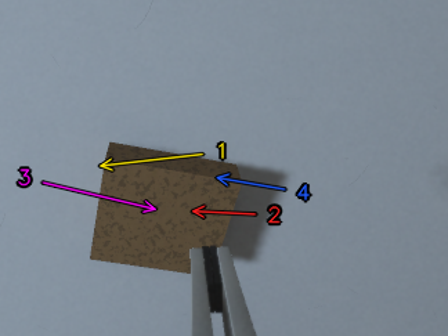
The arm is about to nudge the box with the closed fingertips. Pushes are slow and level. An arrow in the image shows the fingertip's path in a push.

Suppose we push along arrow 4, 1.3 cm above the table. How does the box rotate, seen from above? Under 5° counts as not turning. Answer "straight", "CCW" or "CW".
CCW
